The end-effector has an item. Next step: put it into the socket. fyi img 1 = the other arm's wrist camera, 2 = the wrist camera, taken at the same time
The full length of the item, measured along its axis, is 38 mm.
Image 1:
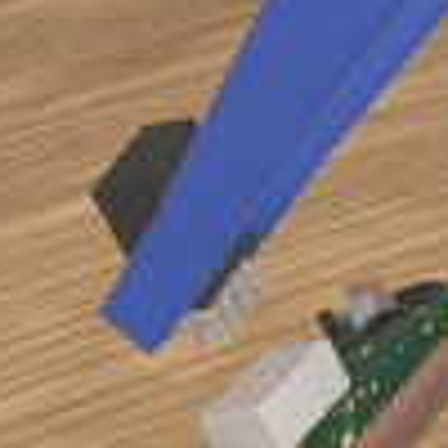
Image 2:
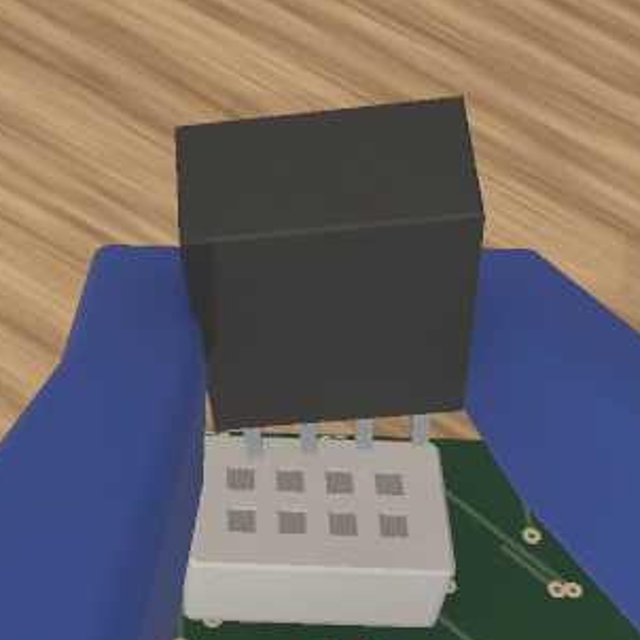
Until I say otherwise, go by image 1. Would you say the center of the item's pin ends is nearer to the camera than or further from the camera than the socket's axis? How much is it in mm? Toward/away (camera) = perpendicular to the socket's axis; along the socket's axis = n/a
0.3 mm further
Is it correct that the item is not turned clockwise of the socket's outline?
Yes
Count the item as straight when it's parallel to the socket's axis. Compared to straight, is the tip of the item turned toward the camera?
No
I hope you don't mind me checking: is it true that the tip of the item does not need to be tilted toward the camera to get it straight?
No
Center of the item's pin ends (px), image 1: [230, 319]
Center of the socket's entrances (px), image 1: [262, 377]
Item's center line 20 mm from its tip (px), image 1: [184, 232]
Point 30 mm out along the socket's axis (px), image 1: [189, 239]
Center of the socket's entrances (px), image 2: [317, 500]
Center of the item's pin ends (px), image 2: [334, 420]
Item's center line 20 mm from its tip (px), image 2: [329, 303]
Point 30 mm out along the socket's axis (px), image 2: [359, 301]
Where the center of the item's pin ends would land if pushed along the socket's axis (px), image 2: [317, 497]
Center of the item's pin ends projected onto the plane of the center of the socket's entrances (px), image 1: [261, 377]
